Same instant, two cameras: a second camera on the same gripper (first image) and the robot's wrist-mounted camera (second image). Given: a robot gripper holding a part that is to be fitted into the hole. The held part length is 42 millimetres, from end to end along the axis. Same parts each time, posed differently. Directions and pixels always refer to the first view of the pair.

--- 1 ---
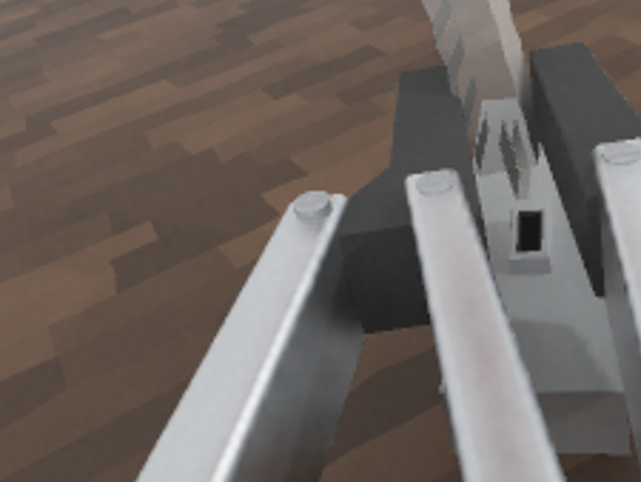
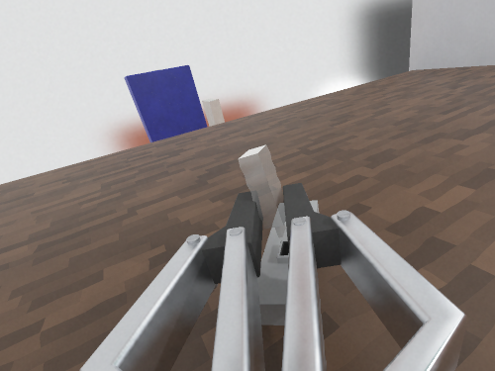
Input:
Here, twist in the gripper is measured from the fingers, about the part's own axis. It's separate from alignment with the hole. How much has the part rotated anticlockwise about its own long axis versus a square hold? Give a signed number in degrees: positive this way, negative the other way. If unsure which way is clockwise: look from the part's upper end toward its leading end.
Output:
-12

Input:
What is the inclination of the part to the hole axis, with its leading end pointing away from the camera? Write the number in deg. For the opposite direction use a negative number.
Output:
-6

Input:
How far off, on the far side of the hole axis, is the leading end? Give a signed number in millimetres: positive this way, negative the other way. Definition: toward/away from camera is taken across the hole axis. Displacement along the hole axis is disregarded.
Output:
0.2
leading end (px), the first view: x=524, y=186
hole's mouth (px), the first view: x=529, y=230

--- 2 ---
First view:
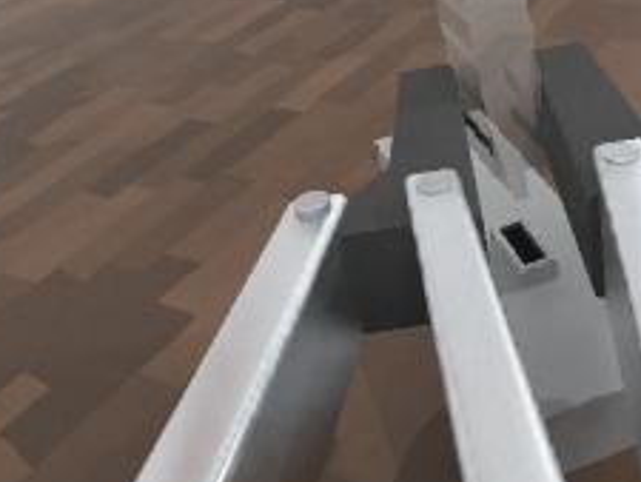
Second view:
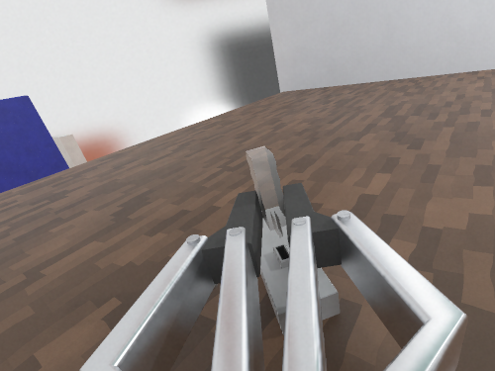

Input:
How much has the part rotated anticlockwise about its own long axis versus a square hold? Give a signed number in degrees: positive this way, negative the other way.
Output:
15

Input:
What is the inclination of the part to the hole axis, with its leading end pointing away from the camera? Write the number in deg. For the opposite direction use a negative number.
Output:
-1

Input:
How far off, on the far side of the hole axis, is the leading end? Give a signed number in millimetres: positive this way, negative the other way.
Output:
2.8
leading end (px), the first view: x=512, y=186
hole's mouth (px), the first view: x=522, y=242

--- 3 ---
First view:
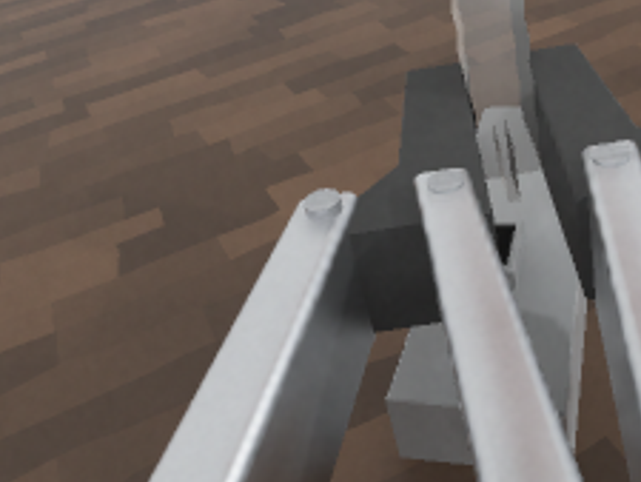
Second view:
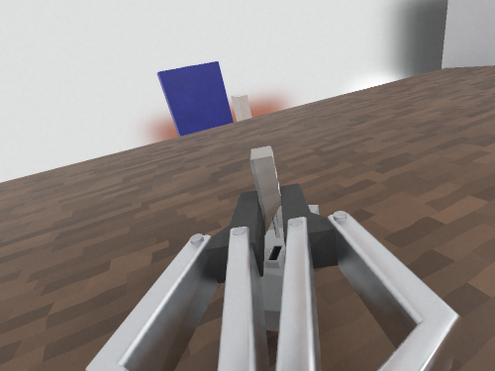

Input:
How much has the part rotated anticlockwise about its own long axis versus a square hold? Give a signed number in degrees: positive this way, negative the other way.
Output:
2

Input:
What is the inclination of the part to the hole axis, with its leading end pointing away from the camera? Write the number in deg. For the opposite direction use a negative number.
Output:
0

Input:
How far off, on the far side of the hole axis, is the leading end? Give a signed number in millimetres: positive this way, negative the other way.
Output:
2.3
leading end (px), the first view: x=509, y=187
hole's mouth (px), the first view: x=499, y=243

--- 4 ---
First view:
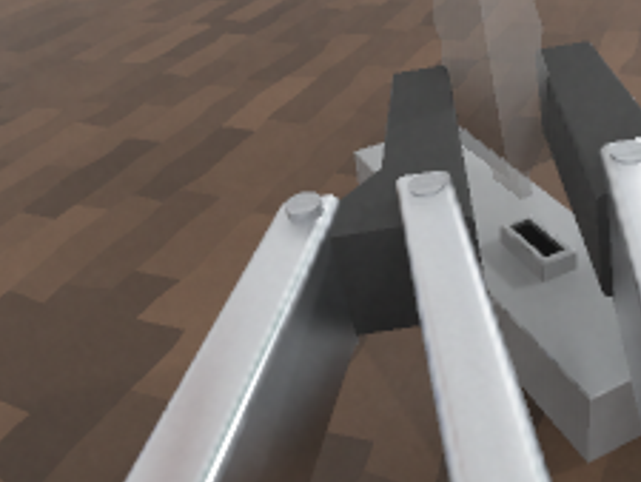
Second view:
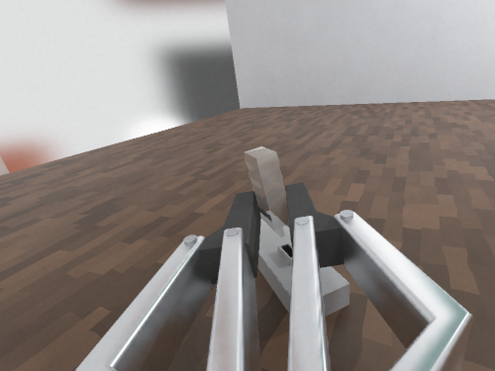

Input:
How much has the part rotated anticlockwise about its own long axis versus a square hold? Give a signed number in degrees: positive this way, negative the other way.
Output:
26

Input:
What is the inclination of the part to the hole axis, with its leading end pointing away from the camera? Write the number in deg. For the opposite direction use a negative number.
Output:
2

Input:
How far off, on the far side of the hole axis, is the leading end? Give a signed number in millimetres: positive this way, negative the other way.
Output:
-2.2
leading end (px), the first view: x=512, y=187
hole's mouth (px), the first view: x=536, y=237
